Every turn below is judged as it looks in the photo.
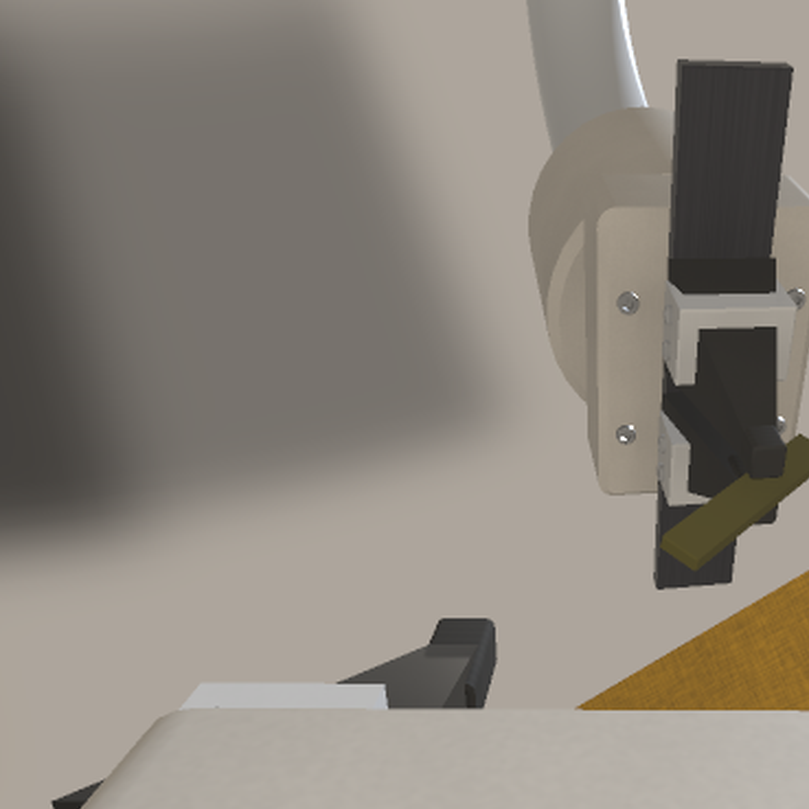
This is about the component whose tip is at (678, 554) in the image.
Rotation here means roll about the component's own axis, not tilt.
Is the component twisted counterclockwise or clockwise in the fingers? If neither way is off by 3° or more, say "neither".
Clockwise
